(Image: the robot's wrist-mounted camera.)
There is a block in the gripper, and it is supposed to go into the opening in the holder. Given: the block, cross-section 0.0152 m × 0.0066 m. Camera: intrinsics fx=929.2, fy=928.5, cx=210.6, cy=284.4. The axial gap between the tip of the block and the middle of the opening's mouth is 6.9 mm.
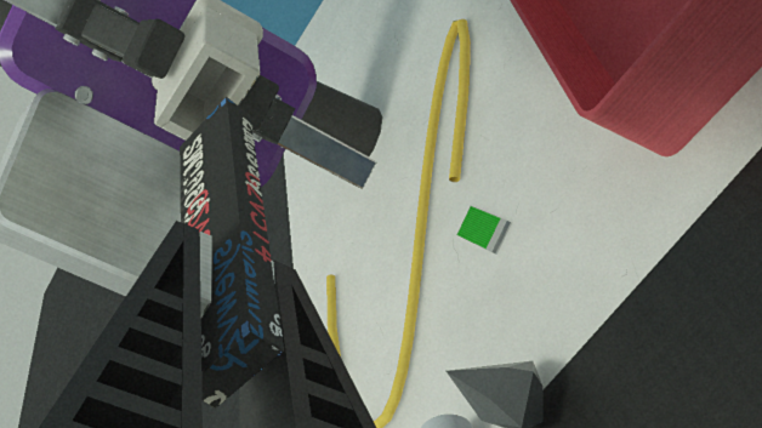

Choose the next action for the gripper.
Roll the block 10° anticlockwise, as seen from its rear end. Shift the block 1.8 mm to the left and 3.9 mm nearer to the camera. Then push it straight in.

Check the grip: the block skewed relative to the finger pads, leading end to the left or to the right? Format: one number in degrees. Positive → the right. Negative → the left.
-1

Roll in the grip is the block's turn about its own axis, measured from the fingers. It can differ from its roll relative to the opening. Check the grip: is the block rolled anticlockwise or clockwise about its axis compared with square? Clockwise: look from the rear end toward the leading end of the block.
clockwise
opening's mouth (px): (206, 98)
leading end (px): (214, 130)
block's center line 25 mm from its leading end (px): (219, 191)
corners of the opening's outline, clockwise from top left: (209, 56), (244, 76), (203, 138), (168, 120)
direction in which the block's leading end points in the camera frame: [-0.03, -0.60, 0.80]
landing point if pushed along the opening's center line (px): (214, 115)
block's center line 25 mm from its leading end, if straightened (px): (215, 194)
